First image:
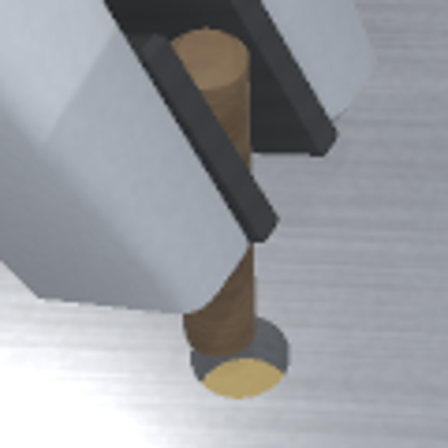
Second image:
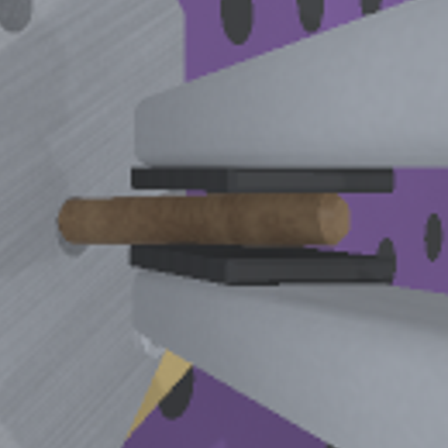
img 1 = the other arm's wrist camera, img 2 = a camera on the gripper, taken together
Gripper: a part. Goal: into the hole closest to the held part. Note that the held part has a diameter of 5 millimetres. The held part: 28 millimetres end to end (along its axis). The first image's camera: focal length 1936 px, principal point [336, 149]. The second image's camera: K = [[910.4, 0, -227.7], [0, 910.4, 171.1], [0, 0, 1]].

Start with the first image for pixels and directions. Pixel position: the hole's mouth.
[240, 355]
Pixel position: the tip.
[220, 335]
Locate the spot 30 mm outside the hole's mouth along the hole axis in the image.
[213, 67]
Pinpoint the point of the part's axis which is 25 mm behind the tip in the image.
[207, 83]
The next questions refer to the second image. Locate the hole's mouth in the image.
[75, 226]
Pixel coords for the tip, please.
[66, 221]
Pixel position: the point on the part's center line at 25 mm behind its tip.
[306, 218]
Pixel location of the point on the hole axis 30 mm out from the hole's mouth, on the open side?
[376, 245]
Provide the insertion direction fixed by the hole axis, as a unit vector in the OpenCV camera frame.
[-0.60, -0.01, 0.80]
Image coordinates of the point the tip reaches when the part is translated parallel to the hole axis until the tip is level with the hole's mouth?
[64, 221]
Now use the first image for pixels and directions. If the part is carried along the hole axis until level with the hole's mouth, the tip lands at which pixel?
[220, 337]
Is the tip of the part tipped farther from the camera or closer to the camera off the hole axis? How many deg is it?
closer, 3°
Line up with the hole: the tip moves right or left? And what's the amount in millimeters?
right, 1 mm
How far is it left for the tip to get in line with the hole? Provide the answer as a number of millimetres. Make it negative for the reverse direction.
-1
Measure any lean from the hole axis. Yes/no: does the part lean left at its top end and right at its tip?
no
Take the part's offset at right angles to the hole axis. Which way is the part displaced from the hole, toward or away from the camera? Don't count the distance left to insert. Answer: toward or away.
away
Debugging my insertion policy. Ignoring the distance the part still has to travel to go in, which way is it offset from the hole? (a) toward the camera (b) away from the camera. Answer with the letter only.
b
